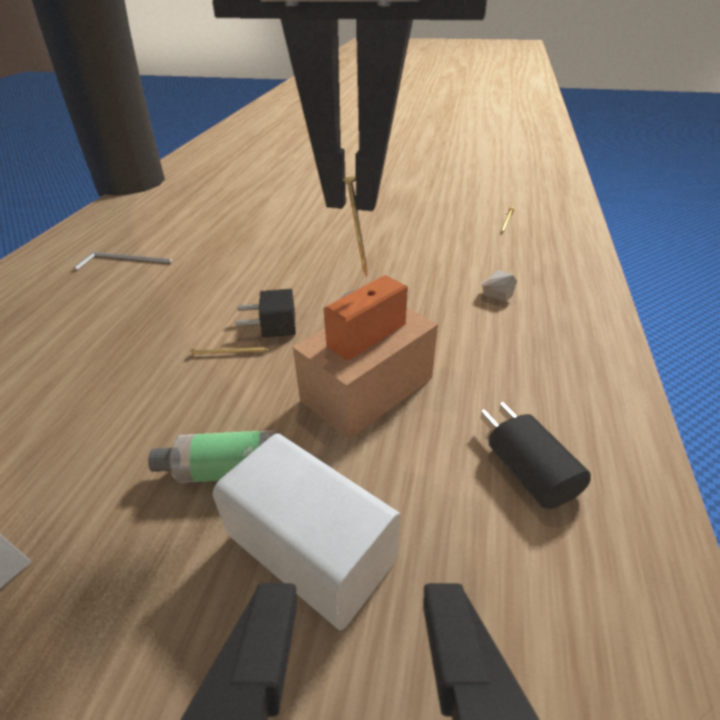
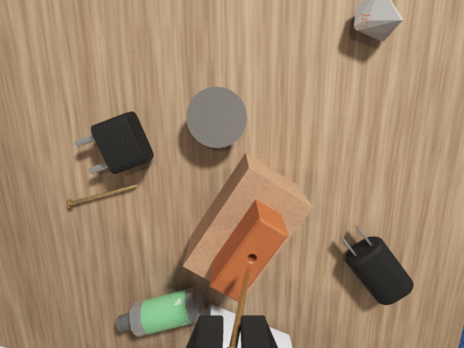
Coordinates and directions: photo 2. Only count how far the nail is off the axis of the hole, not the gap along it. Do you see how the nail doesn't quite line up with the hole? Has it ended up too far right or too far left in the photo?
It's ended up too far left.

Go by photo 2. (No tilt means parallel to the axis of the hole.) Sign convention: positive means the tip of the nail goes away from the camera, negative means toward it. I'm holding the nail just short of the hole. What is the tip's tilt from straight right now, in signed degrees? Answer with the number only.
2

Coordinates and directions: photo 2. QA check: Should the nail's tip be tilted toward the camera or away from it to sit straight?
The tip should be tilted 2° toward the camera.

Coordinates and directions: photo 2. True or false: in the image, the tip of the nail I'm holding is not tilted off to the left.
True

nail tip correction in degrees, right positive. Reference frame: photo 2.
-9

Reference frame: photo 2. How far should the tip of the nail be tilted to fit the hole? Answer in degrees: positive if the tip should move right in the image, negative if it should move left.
-9°
